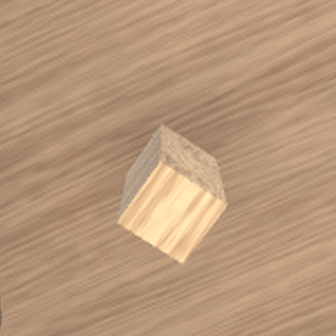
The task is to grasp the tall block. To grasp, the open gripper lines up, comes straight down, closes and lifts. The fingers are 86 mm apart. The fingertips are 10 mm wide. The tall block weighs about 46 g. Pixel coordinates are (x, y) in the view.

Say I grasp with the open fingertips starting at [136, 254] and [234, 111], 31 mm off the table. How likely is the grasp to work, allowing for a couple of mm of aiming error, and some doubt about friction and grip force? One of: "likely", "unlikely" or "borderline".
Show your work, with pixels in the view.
Way in: clear.
The fingers overlap it by 37 mm from their tips.
Width at the pads: 32 mm
Once gripped, the pads press on it head-on.
Weight: about 46 g
Center of mass: [171, 187], 5 mm horizontally from the middle of where it's gripped
The pads can hold that.
Answer: likely
